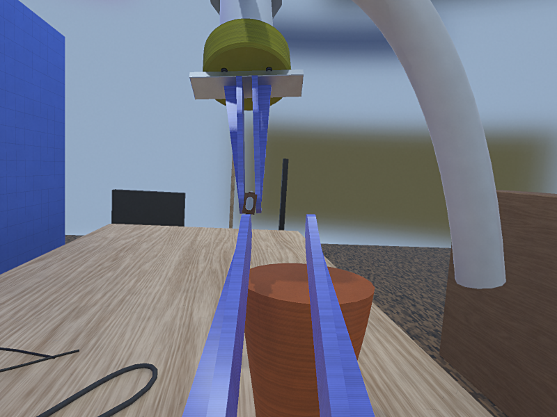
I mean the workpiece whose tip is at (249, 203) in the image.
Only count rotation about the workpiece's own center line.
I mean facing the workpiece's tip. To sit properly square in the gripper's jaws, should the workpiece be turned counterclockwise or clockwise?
Counterclockwise
